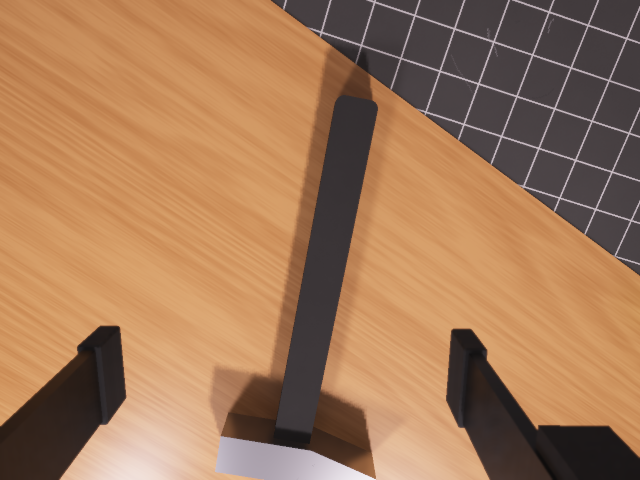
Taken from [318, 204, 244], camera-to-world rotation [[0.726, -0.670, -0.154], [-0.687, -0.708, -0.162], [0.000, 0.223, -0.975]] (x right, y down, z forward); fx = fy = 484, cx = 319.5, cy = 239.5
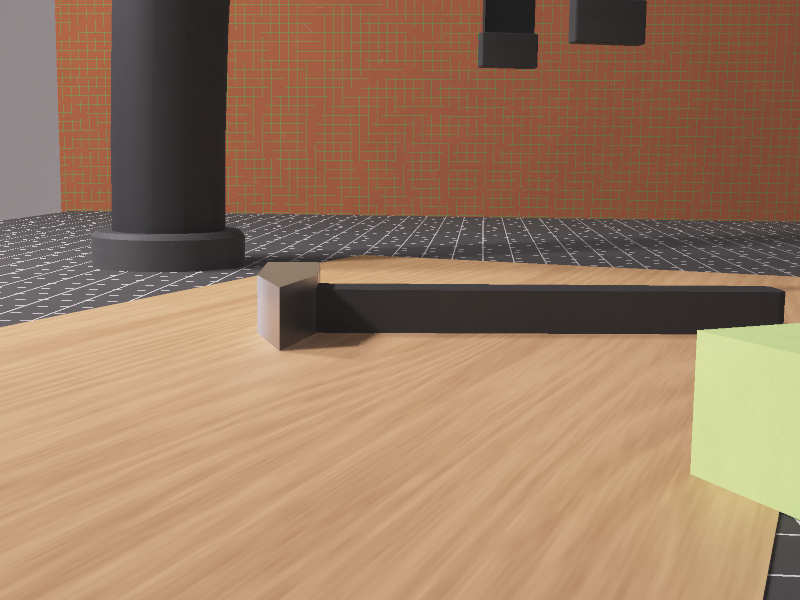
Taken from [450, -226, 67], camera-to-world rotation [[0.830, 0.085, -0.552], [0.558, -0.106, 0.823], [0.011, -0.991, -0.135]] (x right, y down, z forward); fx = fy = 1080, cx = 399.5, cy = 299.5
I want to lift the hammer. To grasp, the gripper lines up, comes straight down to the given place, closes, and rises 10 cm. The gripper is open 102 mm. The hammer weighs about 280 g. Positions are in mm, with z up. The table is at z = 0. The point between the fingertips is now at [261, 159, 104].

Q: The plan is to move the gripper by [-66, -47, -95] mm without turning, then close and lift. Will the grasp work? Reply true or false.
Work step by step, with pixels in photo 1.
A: Open fingertips: [177, 414] and [365, 416]
Their height above the table: 9 mm
Way in: clear.
The fingers overlap it by 13 mm from their tips.
Width at the pads: 50 mm
Once gripped, the pads press on it about 5° from head-on.
Weight: about 280 g
Center of mass: [287, 431], 8 mm horizontally from the middle of where it's gripped
The pads can hold that.
Answer: true

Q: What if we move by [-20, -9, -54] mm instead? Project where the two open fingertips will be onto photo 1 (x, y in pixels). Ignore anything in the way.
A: [159, 347] and [395, 349]

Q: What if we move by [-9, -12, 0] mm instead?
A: [133, 404] and [450, 406]

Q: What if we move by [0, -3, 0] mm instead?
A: [131, 369] and [454, 372]
